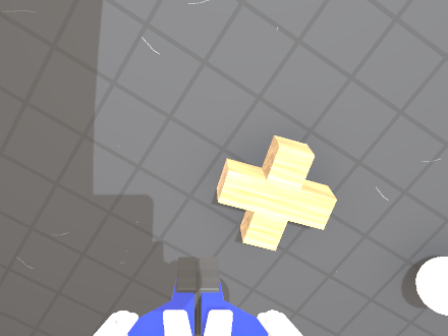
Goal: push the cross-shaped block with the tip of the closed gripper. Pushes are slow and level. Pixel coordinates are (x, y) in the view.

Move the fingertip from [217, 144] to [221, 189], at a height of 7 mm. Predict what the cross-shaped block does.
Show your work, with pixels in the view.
In the view, it goes mostly down.
The center of mass is at [274, 193].
The push's line passes left of the center of mass.
Pushing down, left of the center of mass, turns it counterclockwise.
Answer: It slides, and turns counterclockwise by about 30° (seen from above).
